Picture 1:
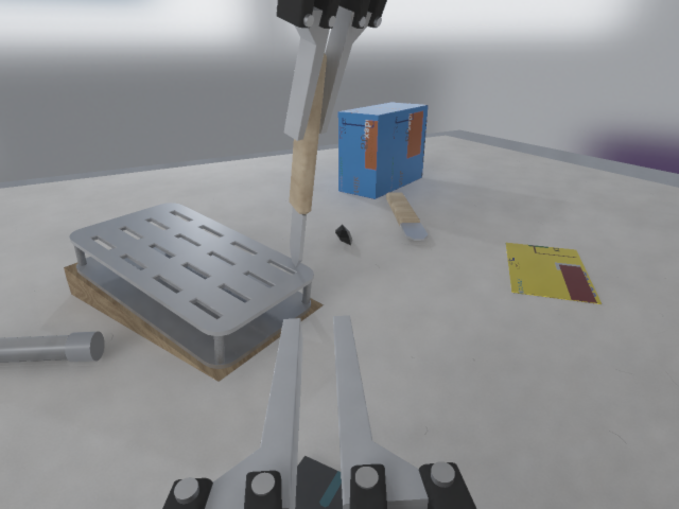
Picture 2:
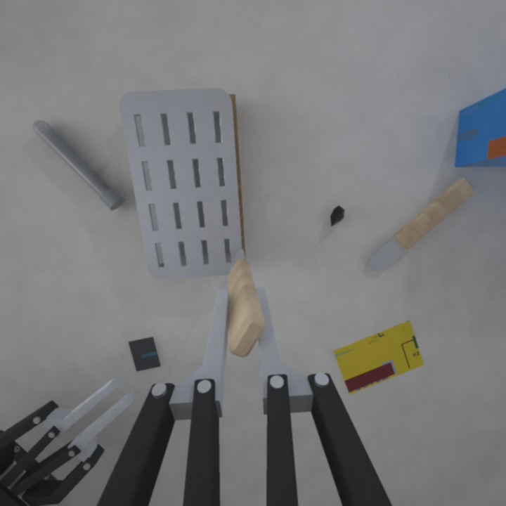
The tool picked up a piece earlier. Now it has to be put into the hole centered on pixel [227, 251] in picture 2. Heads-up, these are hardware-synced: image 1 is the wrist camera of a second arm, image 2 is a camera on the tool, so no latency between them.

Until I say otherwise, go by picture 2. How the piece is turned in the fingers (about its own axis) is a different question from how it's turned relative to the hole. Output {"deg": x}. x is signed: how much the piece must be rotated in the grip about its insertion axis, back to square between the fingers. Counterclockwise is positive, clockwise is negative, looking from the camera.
{"deg": 32}

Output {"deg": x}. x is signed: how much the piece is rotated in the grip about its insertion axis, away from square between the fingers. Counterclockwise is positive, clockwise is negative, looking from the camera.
{"deg": -32}

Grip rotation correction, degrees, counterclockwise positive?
+32°

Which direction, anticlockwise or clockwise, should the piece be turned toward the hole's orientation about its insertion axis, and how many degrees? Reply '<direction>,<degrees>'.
anticlockwise,32

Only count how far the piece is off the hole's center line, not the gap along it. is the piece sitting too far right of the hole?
yes

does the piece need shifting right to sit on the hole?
no

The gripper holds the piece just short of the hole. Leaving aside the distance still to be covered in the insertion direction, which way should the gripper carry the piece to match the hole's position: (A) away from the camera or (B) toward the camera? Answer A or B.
B

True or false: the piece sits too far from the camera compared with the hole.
True

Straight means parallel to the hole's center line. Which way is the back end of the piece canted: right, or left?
It's canted right.
